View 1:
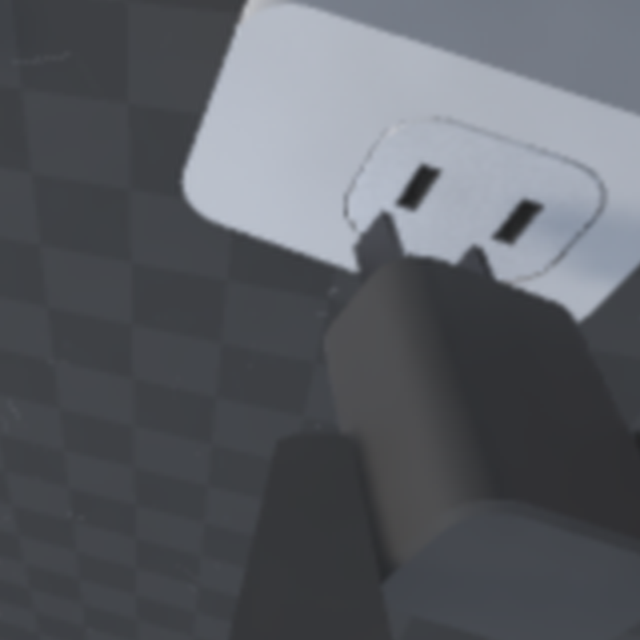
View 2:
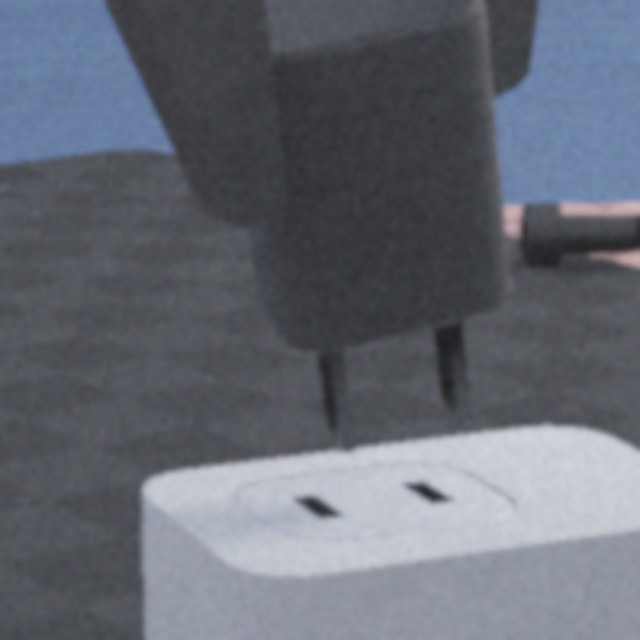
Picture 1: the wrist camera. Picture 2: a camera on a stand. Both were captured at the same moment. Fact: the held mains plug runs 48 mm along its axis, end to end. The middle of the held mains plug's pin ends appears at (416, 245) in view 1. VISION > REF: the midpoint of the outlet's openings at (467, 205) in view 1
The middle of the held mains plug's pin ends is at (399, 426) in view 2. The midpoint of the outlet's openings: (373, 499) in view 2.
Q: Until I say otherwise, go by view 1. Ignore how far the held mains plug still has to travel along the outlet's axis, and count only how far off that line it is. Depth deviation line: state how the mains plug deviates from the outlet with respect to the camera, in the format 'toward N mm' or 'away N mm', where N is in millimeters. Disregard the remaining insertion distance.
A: away 1.1 mm
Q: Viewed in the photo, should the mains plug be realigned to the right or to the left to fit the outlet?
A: Right
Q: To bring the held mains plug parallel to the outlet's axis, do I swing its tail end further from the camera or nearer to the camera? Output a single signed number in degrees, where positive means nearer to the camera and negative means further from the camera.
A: -5
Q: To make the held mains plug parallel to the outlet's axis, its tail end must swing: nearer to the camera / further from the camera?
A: Further
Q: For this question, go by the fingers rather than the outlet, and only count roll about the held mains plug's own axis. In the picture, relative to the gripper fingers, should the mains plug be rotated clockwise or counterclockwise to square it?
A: It should be rotated counterclockwise.
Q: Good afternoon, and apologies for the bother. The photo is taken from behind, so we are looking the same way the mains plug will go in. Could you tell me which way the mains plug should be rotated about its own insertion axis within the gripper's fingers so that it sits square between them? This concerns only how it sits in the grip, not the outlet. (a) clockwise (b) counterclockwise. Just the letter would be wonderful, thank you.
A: b
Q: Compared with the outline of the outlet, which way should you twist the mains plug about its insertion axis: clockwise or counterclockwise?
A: Twist it counterclockwise.
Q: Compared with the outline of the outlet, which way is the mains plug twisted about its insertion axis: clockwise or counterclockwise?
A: It's twisted clockwise.
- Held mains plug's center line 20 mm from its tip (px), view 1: (454, 360)
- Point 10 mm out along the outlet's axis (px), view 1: (461, 261)
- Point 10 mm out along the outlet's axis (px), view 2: (374, 408)
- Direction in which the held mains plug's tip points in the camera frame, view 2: [0.17, 0.86, 0.49]
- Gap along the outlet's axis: 6.7 mm
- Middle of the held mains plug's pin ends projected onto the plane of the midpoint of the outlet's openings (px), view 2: (398, 486)
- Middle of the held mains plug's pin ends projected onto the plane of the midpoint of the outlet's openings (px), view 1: (421, 209)
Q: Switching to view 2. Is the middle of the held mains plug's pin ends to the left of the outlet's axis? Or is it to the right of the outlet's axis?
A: Right
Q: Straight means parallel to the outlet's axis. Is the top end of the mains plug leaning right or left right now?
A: Left
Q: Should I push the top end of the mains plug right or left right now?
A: Right
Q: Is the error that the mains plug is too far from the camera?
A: Yes
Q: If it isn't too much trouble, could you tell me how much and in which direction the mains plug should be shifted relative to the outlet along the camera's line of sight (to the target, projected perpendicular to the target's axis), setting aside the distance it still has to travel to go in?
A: 4.6 mm toward the camera
